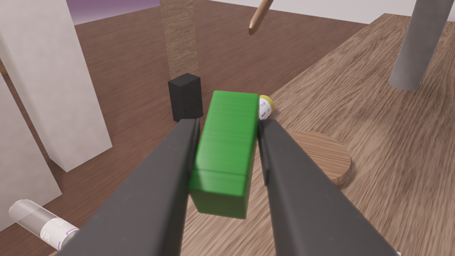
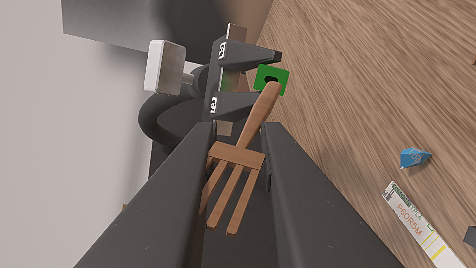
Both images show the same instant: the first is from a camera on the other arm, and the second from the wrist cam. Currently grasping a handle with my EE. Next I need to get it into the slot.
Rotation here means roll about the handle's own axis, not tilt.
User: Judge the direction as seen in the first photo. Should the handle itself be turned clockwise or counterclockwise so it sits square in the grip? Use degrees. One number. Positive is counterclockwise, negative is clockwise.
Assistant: -8
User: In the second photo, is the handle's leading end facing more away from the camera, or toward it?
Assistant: away
